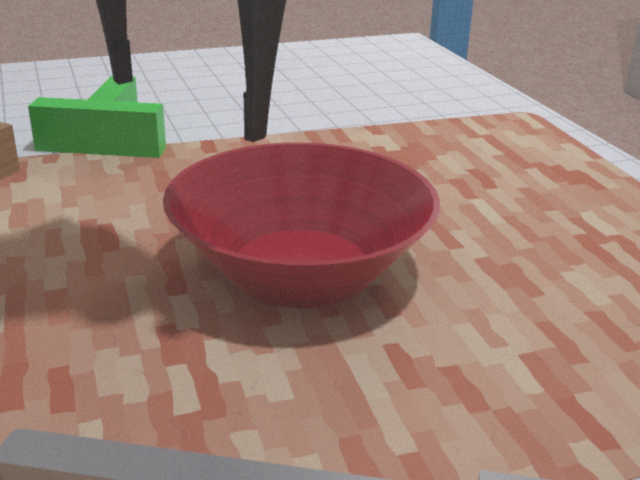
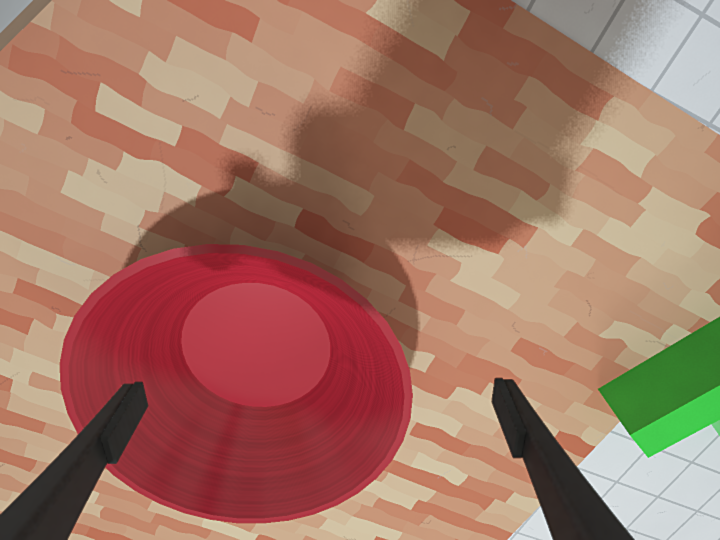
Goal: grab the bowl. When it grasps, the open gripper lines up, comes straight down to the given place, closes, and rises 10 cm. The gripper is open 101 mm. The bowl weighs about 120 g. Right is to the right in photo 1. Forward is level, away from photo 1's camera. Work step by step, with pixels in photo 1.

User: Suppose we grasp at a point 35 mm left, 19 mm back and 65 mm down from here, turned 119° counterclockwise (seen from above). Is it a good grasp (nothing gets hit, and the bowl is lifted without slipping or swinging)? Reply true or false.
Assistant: Open fingertips: (63, 292) and (160, 199)
Their height above the table: 28 mm
Way in: clear.
Between the pads: nothing. They close 7 mm to the side of it.
Answer: false
